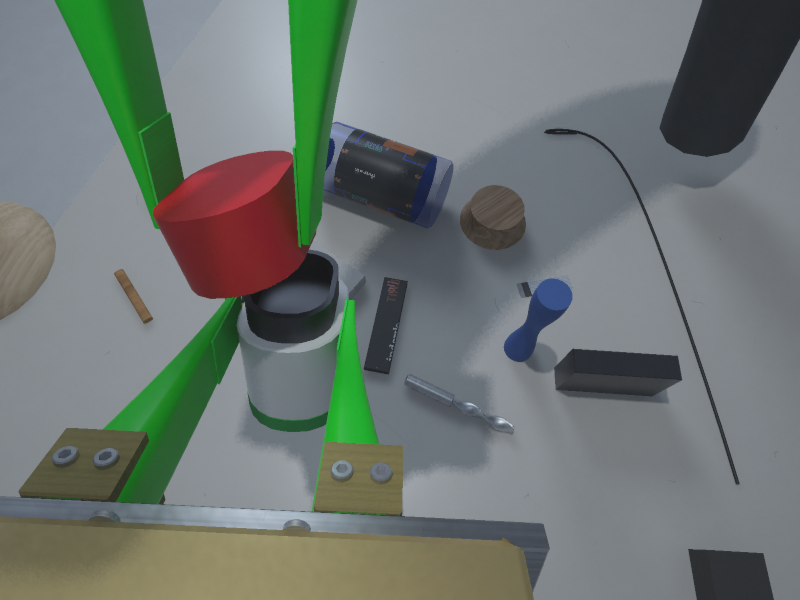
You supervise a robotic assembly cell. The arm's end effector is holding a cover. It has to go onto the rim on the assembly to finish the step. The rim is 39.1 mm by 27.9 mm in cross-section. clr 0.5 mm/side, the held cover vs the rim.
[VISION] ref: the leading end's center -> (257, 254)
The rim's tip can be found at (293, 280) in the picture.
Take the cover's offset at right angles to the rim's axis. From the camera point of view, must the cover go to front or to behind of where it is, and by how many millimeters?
To behind, 6.4 mm
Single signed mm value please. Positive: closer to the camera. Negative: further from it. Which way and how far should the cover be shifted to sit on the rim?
-6.4
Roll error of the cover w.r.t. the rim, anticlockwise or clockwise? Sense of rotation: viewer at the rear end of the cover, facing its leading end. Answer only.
clockwise
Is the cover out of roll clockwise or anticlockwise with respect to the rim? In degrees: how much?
clockwise, 4°
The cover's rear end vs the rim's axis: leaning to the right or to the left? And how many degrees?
left, 14°
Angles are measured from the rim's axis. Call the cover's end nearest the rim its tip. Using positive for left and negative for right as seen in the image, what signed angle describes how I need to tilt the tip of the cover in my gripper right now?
14°
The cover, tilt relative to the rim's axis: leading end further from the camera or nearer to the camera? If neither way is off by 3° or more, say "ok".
nearer
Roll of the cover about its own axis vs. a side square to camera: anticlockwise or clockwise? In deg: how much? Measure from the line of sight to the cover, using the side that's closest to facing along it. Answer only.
clockwise, 28°
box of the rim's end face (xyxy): [244, 248, 338, 318]
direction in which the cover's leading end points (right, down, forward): [0.19, 0.80, 0.56]
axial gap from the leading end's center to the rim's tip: 15.0 mm
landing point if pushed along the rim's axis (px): (262, 294)
